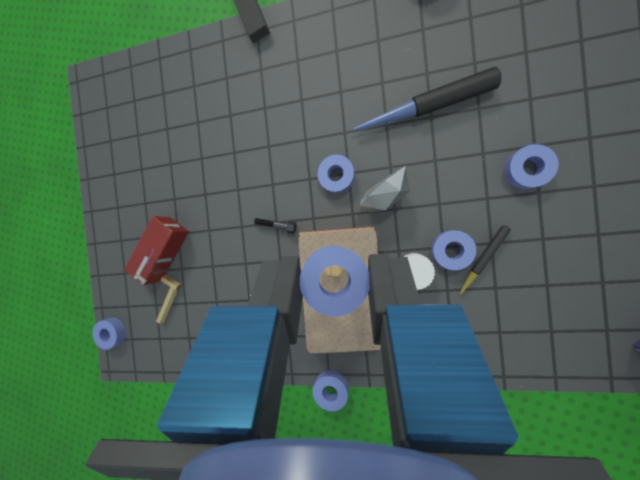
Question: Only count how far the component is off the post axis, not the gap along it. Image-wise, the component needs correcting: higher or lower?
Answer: Higher
